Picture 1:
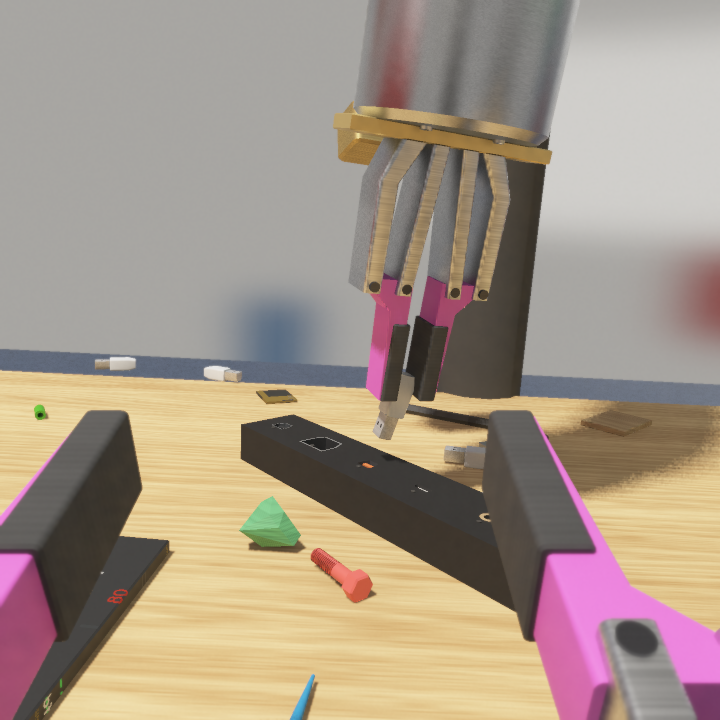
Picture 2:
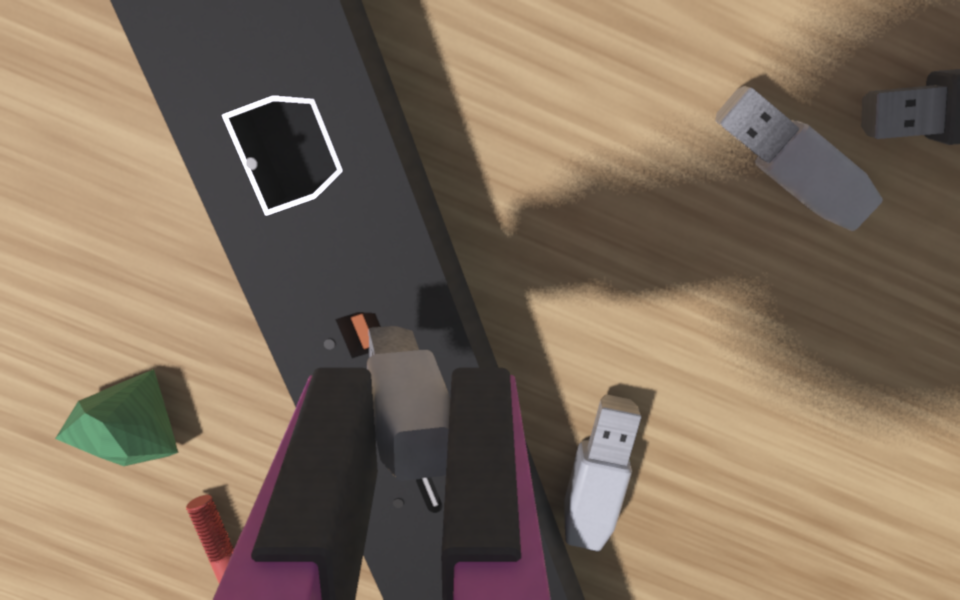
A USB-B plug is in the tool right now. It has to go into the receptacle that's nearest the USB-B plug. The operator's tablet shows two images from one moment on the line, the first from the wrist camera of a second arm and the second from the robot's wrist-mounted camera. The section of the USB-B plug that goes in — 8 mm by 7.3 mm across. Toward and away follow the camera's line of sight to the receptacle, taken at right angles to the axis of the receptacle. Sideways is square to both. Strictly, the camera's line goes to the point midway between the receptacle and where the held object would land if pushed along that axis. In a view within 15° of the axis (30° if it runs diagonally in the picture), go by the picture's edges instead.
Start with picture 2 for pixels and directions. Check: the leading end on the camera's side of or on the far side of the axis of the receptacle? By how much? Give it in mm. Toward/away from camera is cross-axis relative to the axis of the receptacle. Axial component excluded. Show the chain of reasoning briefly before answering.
Picture 2: leading end at (390,347), receptacle at (362,333)
Picture 1: leading end at (381,436), receptacle at (368,463)
Let g be the gap along the axis, d the offset away from picture 2's camera, and s the offset to the right in picture 2
s ≈ 5.6 mm
In picture 2 it looks -0.1 mm out along the axis: 0.39 g + 0.92 d - 0.04 s = -0.1
In picture 1 it looks 13.4 mm out along the axis: 0.93 g - 0.36 d - 0.01 s = 13.4
Solving: g = 12.5 mm, d = -5.2 mm
Answer: camera's side, 5.2 mm
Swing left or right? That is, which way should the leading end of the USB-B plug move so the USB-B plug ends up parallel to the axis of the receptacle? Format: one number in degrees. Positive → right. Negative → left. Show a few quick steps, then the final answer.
Leading end at (390,347)
30 mm back along its center line: (419,442)
If it were straight, that would be at (357,428)
The difference has a component of 62.8 px right
At about 7.35 px/mm, that's 62.8 / 7.35 = 8.5 mm
Its rear end leans asin(8.5 / 30) = 16° that way, so its leading end points left
Answer: 16
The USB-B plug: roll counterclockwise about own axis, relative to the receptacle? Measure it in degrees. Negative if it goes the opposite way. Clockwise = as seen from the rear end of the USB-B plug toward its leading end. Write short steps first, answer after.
Across its leading end, its midline runs from (369,349) to (412,345)
Matched to the receptacle, that would run from (370,355) to (410,338)
So it's rolled about 20° clockwise
Answer: -20
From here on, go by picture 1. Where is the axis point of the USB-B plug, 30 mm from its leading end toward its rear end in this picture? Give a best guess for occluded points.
(403,379)
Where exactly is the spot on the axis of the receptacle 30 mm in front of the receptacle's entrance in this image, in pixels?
(372,403)
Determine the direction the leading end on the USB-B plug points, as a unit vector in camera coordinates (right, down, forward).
[-0.33, 0.93, 0.17]
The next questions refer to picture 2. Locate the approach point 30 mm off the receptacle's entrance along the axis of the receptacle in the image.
(325,402)
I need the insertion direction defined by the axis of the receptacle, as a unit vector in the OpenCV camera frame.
[0.05, -0.31, 0.95]
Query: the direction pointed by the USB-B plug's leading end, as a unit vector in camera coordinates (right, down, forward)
[-0.22, -0.39, 0.89]
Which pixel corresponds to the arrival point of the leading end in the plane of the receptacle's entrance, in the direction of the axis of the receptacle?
(401,322)
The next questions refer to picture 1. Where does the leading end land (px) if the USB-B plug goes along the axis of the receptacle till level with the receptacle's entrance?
(380,460)
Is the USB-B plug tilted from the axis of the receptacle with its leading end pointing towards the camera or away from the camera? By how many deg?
towards, 2°
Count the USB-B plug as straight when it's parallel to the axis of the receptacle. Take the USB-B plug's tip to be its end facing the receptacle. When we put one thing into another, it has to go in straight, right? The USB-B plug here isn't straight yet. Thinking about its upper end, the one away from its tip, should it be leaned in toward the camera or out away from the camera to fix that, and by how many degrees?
In toward the camera, 2 degrees.
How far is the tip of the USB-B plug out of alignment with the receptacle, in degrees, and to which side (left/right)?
17 degrees, left
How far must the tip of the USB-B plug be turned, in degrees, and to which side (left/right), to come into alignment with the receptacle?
17 degrees, right
